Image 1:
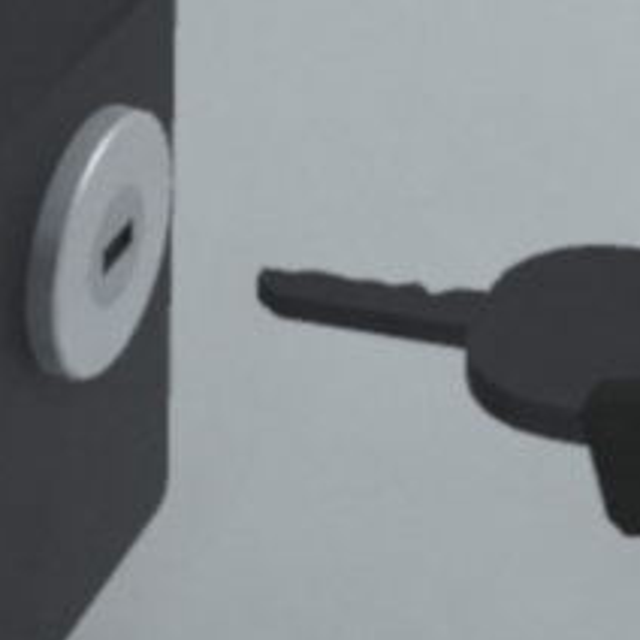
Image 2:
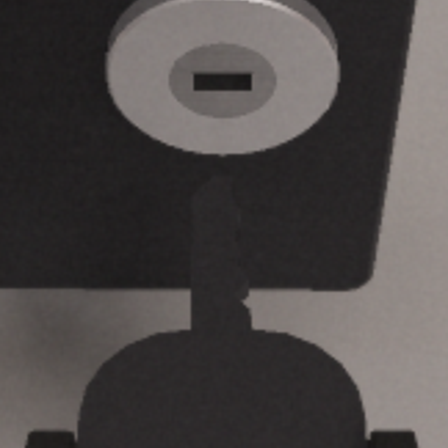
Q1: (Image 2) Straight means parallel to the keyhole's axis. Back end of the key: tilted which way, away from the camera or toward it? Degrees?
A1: Toward the camera, 5°
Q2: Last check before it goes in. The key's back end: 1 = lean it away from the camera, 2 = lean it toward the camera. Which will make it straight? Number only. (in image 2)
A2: 1
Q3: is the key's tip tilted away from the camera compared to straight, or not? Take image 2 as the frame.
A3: yes
